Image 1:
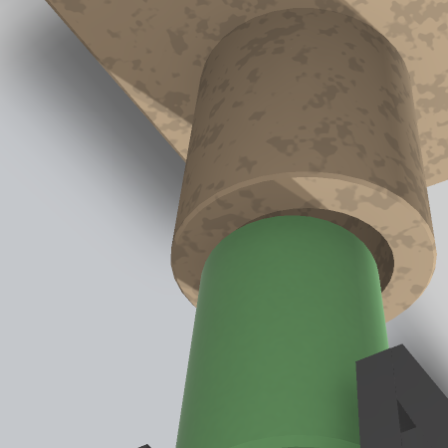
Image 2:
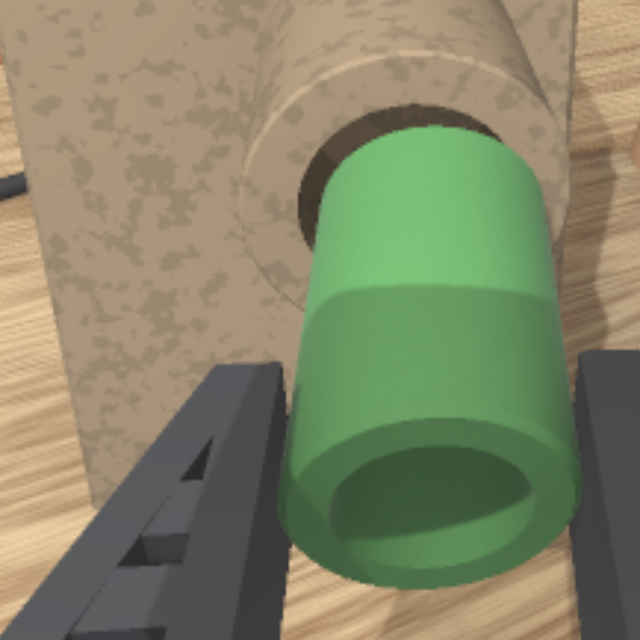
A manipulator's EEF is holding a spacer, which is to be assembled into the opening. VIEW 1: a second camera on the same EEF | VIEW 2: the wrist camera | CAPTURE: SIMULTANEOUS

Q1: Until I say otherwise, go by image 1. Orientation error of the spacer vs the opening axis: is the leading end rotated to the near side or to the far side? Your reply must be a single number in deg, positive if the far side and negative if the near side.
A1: 10.3
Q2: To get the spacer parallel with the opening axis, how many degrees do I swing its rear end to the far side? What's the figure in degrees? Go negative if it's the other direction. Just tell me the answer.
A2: 10.3
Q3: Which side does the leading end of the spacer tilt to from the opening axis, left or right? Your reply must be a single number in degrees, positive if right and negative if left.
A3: -0.9
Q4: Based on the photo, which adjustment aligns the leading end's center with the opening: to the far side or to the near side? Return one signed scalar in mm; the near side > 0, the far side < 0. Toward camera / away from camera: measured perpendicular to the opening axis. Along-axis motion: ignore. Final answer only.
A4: 0.7
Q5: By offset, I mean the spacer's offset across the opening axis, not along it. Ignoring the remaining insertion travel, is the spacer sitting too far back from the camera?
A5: Yes.
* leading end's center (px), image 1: x=291, y=286
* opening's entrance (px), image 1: x=306, y=269
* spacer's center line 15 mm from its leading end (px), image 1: x=290, y=389
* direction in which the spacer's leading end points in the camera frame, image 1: [-0.12, -0.55, 0.83]
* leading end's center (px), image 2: x=434, y=215
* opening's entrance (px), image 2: x=412, y=204
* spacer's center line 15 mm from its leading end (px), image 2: x=433, y=345
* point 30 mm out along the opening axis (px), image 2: x=447, y=452
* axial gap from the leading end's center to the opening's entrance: 2.0 mm
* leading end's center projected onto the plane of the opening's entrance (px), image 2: x=432, y=204
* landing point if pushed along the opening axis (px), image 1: x=291, y=272
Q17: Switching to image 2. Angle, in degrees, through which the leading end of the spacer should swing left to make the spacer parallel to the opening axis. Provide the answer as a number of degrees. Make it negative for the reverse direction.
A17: 6.6
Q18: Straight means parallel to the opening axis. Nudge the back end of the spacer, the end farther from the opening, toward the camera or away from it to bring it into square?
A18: Toward the camera
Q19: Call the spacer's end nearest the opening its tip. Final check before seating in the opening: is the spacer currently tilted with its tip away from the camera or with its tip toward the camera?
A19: It is tilted with its tip 7.9° toward the camera.
